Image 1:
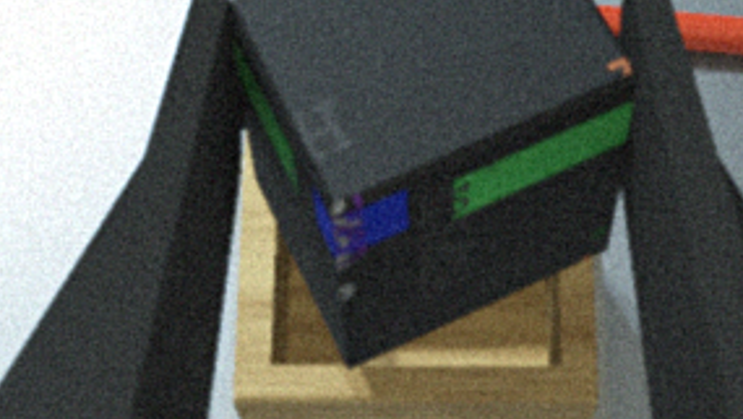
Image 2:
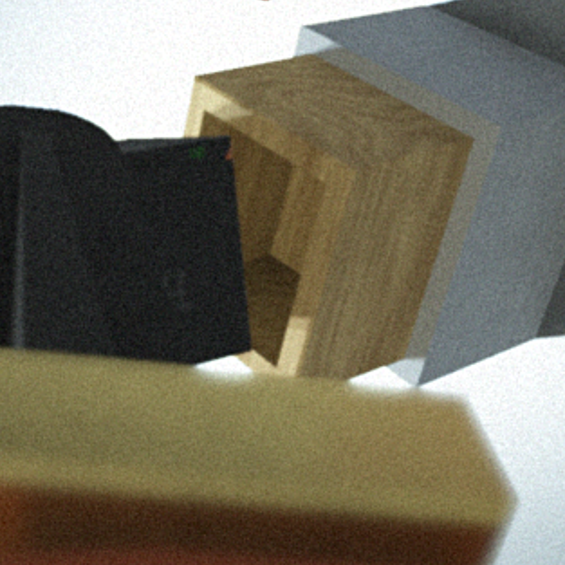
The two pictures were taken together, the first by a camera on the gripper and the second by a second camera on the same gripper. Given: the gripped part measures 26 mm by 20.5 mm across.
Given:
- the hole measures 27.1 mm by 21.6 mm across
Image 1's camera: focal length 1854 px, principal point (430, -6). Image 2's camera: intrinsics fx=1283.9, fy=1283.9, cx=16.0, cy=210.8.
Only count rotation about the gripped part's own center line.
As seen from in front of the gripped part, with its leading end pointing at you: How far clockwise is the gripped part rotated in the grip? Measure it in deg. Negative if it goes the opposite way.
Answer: 26

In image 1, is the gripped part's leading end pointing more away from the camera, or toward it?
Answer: away
